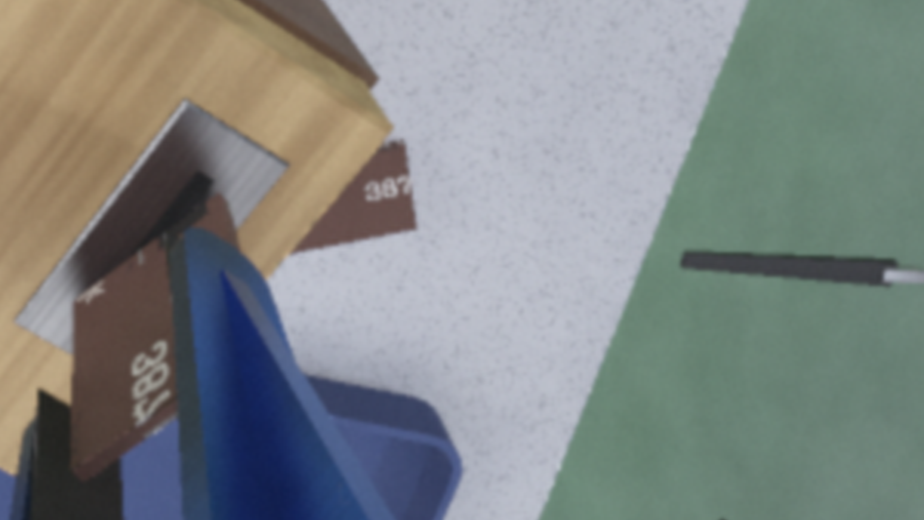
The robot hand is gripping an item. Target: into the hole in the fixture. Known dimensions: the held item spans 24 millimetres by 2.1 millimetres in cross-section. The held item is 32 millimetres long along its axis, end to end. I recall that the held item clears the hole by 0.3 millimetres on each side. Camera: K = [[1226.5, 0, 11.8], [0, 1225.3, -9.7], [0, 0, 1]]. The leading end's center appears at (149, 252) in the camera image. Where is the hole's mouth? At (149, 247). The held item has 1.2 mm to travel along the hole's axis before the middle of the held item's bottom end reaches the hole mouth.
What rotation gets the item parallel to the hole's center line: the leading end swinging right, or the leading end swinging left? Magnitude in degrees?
3 degrees left

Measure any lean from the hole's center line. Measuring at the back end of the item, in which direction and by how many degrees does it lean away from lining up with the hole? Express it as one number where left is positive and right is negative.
+3°

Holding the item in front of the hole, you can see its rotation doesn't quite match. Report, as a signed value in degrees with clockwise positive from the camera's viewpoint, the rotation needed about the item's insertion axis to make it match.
-14 degrees

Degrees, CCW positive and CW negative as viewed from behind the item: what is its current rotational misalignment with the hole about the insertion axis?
-14°

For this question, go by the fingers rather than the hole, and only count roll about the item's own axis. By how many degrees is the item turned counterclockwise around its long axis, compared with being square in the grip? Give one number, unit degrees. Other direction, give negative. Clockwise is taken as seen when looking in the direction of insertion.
-14

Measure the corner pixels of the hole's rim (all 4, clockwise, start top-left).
(197, 169), (215, 180), (102, 321), (85, 312)

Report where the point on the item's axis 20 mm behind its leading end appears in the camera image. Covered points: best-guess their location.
(158, 345)

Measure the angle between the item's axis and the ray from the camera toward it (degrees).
30

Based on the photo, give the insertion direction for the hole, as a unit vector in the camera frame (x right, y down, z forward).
[0.00, -0.32, 0.95]

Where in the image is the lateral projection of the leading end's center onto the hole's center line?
(150, 252)

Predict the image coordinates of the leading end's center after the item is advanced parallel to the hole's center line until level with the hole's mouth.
(148, 247)
